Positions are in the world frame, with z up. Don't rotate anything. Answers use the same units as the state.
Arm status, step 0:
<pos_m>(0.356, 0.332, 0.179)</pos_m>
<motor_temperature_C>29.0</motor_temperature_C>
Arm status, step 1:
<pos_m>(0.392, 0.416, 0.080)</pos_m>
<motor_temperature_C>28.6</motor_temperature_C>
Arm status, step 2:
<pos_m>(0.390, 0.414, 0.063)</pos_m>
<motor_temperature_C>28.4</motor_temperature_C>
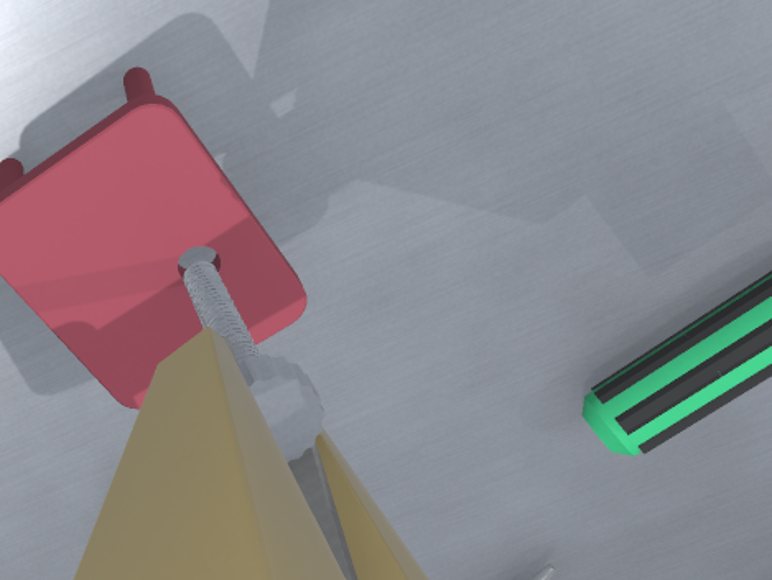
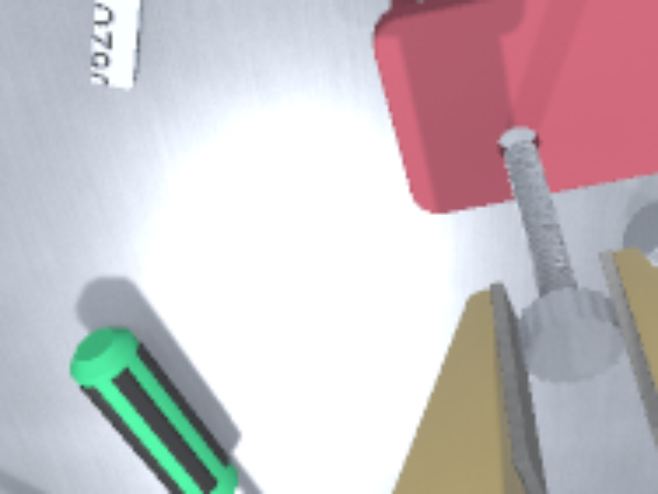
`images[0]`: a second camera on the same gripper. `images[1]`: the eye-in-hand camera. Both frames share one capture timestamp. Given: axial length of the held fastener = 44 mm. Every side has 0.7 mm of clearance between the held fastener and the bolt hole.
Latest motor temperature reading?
28.4 C
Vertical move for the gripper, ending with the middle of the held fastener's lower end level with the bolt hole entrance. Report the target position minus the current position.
(0.000, 0.000, -0.003)
